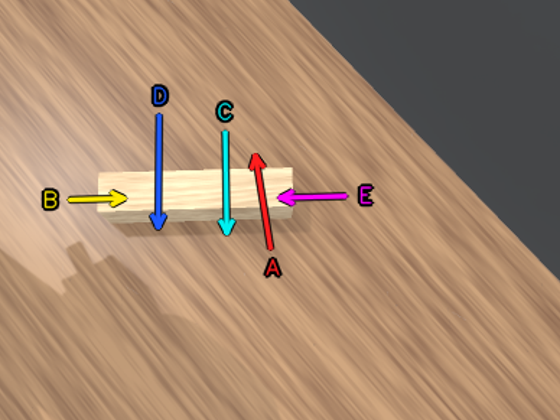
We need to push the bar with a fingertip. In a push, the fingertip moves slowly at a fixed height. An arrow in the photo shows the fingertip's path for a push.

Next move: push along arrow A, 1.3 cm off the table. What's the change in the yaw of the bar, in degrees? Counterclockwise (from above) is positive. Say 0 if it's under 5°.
44
